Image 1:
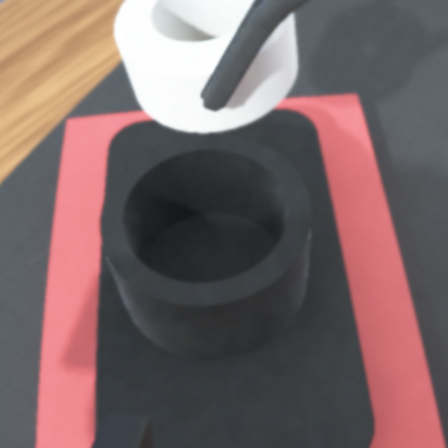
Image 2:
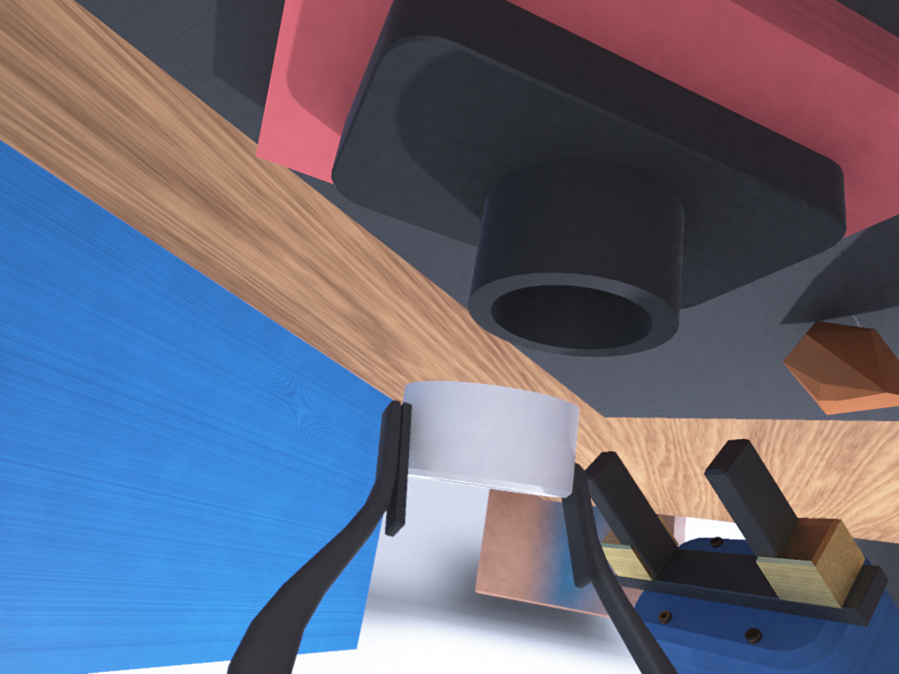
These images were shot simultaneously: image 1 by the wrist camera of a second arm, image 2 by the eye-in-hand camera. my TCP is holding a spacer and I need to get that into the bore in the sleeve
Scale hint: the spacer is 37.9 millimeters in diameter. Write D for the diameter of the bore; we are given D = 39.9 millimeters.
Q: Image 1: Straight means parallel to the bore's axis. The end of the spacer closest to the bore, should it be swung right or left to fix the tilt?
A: It should be swung left.

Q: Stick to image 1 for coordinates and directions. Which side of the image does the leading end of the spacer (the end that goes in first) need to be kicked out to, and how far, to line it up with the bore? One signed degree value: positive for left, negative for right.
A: 5°

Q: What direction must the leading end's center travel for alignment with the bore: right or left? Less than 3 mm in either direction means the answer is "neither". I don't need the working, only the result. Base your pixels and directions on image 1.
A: left

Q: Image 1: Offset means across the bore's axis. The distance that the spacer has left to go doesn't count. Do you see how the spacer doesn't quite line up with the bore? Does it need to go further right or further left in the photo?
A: It needs to go further left.

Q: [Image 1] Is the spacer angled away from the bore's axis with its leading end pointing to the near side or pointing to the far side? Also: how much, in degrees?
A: far side, 3°

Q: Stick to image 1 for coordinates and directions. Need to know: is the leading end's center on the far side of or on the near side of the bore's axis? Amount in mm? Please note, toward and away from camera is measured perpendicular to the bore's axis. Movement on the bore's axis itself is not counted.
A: far side, 20 mm

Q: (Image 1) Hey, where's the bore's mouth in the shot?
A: (204, 211)

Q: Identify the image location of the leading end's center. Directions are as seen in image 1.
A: (215, 68)

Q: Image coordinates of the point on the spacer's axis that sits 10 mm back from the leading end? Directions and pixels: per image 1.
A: (207, 36)

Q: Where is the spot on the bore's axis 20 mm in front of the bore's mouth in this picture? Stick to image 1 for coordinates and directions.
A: (196, 155)

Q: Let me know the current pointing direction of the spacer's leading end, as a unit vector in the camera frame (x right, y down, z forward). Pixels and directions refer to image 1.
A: [0.09, 0.54, 0.84]

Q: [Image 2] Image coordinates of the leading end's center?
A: (491, 400)

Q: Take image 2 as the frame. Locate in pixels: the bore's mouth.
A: (569, 320)

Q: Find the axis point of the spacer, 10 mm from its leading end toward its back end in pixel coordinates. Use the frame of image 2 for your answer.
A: (485, 446)

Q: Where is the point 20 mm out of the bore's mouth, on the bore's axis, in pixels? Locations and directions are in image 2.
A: (561, 397)

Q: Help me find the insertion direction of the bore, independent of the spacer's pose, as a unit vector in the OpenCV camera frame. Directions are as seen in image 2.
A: [0.16, -0.93, 0.34]

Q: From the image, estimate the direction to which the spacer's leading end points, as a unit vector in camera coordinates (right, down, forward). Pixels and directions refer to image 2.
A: [0.14, -0.96, 0.24]

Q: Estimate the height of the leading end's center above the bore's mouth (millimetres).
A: 27 mm

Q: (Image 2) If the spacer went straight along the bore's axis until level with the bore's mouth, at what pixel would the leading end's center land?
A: (507, 289)

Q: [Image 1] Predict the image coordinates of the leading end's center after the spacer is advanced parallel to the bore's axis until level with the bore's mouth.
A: (222, 146)

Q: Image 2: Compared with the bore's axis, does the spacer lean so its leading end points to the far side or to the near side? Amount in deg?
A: near side, 6°

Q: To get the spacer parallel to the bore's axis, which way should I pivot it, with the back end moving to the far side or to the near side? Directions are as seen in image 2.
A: near side
